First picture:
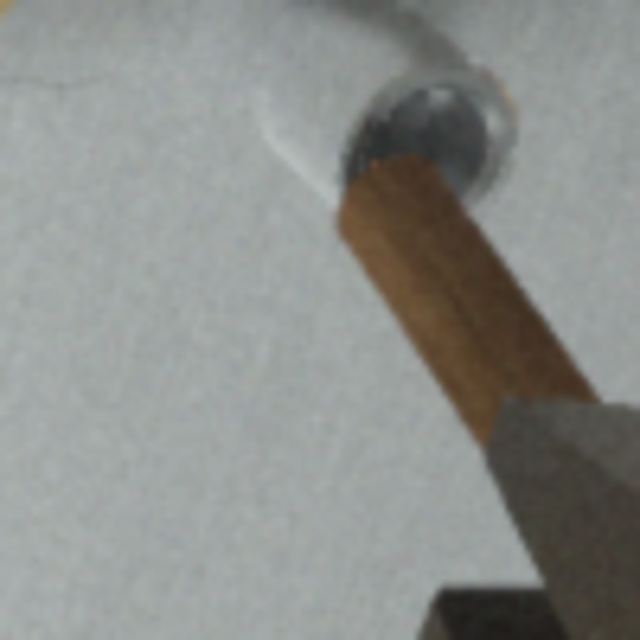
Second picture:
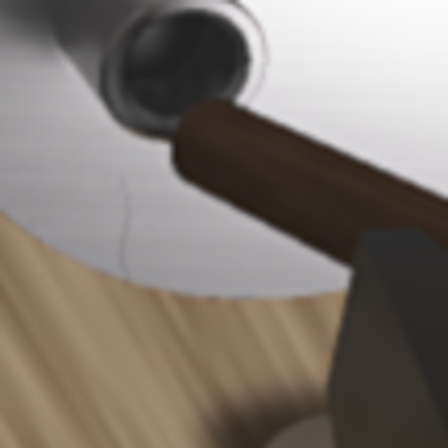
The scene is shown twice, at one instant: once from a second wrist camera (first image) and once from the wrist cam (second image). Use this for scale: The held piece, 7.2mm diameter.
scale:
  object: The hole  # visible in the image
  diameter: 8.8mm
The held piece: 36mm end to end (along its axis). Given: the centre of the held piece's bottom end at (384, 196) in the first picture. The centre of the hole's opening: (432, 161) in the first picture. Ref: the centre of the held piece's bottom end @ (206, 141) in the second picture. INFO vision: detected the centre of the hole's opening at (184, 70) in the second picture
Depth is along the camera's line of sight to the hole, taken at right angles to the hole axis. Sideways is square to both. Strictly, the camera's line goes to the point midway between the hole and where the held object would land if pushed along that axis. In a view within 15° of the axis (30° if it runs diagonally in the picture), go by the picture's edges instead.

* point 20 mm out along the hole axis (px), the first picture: (596, 316)
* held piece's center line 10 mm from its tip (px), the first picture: (463, 311)
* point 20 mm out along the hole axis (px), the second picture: (289, 189)
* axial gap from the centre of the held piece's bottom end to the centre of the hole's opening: 2.9 mm
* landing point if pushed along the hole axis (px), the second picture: (193, 124)
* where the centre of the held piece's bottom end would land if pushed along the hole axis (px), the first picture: (362, 175)
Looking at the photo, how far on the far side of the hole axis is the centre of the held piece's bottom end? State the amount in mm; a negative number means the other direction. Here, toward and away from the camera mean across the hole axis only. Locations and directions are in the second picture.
4.4
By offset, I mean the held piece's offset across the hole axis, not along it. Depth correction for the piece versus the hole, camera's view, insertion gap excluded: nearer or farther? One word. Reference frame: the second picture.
nearer
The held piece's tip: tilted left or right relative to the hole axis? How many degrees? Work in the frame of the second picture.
left, 16°
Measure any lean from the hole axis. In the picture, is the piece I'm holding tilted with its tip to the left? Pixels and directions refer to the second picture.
Yes
